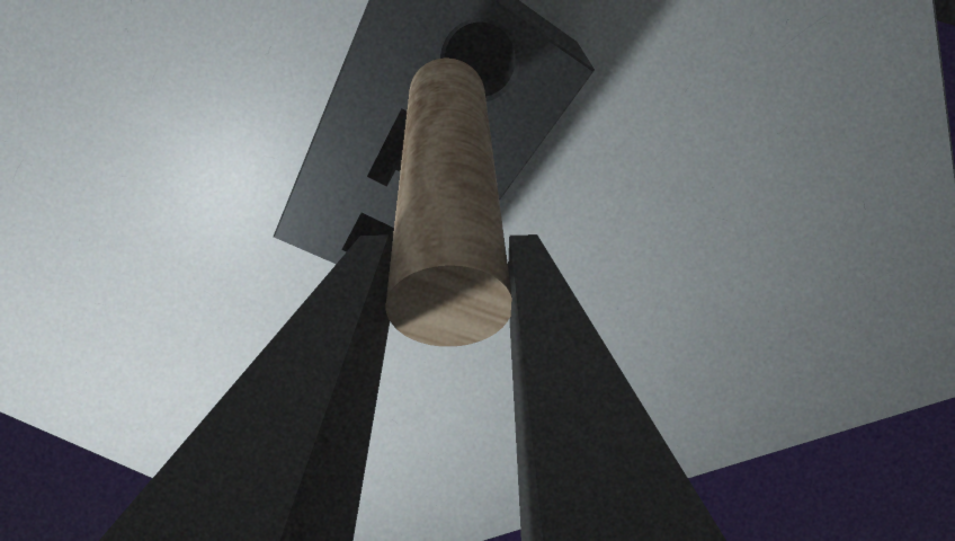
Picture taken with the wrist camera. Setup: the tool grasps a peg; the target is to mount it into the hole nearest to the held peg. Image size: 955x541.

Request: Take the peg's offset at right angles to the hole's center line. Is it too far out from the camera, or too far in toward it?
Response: Too far out from the camera, 8 mm.
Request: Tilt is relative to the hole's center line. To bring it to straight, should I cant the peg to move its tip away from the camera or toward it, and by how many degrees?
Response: Tip away from the camera, 6.7°
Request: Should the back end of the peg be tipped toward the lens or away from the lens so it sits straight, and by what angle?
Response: Toward the lens, 6.7°
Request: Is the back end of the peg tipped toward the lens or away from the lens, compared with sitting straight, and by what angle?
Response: Away from the lens, 6.7°
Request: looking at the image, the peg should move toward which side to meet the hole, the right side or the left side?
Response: the right side
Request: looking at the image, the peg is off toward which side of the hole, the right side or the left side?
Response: the left side
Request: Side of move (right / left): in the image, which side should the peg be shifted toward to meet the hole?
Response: Right
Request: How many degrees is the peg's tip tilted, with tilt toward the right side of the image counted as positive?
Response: -3.9°
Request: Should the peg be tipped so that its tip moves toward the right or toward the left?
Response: Its tip should move toward the right.
